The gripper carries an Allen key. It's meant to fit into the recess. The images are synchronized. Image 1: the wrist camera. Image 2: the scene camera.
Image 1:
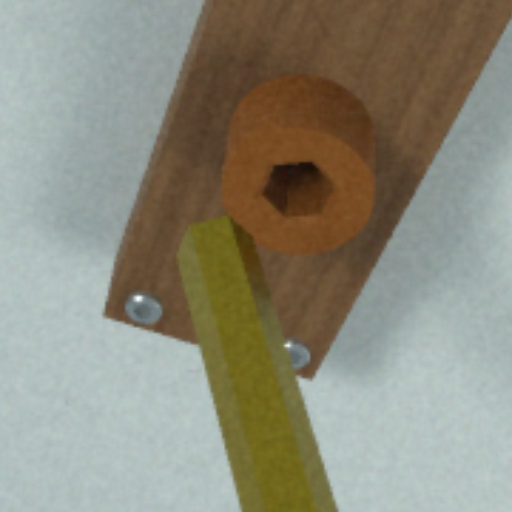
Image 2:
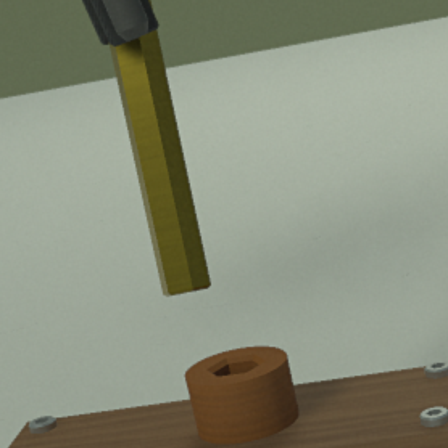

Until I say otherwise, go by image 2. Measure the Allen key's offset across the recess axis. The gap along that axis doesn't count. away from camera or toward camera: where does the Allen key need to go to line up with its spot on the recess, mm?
away from camera, 9.9 mm
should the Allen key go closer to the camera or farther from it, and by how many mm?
farther from the camera, 9.9 mm
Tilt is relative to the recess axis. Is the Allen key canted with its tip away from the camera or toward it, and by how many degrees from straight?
Tip toward the camera, 16°
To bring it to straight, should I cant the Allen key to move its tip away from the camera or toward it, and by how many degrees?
Tip away from the camera, 16°
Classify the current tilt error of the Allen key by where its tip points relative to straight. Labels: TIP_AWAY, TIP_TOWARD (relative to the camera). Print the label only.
TIP_TOWARD
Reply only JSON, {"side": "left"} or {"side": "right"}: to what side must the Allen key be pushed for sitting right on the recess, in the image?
{"side": "right"}
